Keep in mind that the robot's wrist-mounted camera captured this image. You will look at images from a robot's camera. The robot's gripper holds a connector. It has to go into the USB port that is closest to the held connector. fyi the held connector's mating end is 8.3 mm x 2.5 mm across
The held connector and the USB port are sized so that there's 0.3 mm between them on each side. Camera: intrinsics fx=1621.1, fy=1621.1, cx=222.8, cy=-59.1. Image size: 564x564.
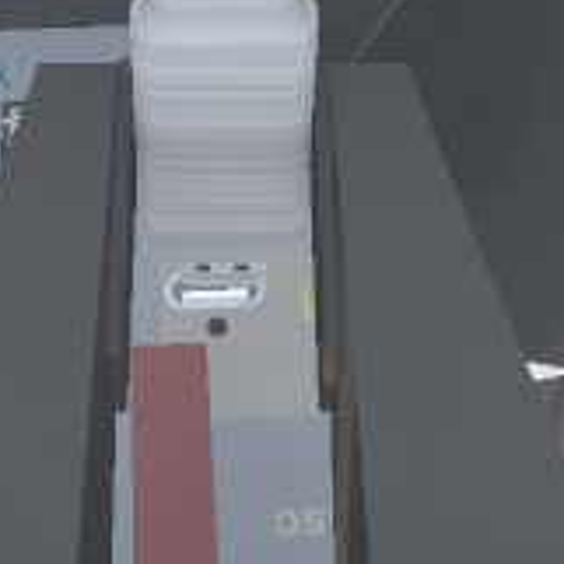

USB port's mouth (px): (215, 289)
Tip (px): (222, 276)
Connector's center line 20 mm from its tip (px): (223, 147)
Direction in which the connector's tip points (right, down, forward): [0.00, 0.72, 0.70]
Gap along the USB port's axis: 0.0067 m
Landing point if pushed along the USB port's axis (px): (222, 311)
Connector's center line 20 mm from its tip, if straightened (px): (222, 157)
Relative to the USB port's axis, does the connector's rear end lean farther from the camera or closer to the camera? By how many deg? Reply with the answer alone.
3° farther
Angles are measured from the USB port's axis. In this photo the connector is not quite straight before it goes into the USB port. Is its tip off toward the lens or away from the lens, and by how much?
Toward the lens, 3°
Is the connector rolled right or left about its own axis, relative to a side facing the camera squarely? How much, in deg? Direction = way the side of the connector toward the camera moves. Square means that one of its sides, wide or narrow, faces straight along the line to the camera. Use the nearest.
0°
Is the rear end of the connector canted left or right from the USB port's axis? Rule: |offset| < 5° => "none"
none
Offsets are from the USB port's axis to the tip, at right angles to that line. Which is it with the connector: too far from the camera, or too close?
Too close to the camera, 2.5 mm.
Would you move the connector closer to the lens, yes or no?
No
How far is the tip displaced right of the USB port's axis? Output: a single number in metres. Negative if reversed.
0.0007
